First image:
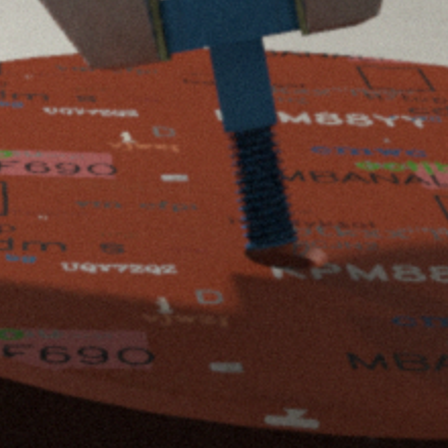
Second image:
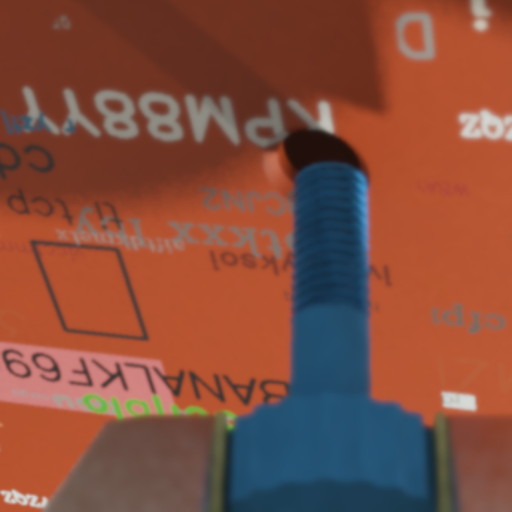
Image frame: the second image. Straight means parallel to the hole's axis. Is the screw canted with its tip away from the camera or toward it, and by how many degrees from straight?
Tip toward the camera, 9°
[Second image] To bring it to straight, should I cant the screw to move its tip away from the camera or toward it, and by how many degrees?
Tip away from the camera, 9°
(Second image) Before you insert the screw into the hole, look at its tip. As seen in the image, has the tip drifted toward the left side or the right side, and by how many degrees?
The left side, 18 degrees
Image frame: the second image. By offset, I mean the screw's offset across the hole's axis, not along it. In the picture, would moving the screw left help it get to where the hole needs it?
Yes
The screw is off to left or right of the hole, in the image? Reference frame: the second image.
Right
